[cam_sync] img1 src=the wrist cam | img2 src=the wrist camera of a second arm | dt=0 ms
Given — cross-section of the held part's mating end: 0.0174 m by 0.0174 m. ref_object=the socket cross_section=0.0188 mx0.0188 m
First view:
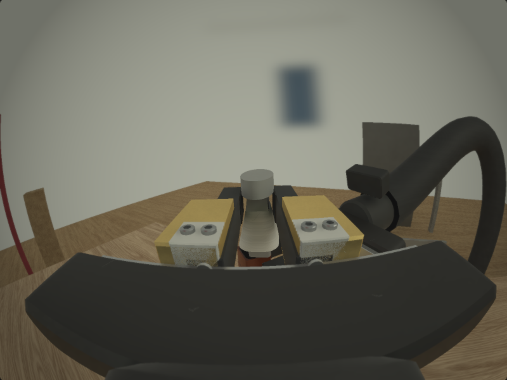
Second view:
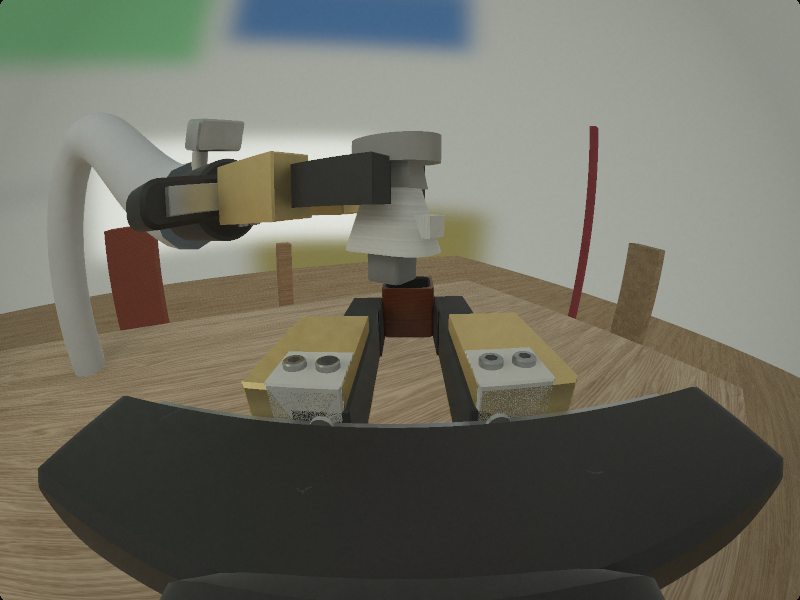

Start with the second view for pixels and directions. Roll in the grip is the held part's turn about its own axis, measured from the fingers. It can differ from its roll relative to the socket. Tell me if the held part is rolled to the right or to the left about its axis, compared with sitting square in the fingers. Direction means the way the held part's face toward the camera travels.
left
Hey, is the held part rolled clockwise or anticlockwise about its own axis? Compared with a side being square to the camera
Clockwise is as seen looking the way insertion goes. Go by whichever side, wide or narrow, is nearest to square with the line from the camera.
clockwise
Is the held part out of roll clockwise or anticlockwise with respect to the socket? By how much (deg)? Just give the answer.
clockwise, 30°
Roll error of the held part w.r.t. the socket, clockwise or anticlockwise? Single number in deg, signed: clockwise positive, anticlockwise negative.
+30
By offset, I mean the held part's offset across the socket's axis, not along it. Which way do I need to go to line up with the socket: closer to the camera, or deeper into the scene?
Deeper into the scene.
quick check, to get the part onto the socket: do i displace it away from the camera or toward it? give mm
away from the camera, 3 mm
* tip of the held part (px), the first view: [260, 251]
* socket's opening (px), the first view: [253, 250]
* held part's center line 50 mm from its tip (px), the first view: [258, 193]
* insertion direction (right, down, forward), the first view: [0.03, 0.95, 0.30]
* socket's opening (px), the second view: [408, 282]
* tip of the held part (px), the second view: [392, 279]
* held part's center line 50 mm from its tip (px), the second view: [393, 170]
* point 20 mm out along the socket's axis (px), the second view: [407, 240]
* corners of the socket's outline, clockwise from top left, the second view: [389, 277], [427, 277], [428, 287], [386, 287]
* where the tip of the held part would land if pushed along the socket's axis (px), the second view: [392, 283]
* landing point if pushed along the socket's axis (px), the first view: [260, 253]
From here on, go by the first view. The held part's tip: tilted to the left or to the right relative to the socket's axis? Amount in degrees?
right, 1°
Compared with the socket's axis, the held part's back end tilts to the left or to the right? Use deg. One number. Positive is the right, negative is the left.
-1
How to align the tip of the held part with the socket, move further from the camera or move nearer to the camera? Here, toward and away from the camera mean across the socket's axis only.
further
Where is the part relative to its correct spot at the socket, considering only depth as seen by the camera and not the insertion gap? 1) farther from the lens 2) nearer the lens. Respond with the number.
2
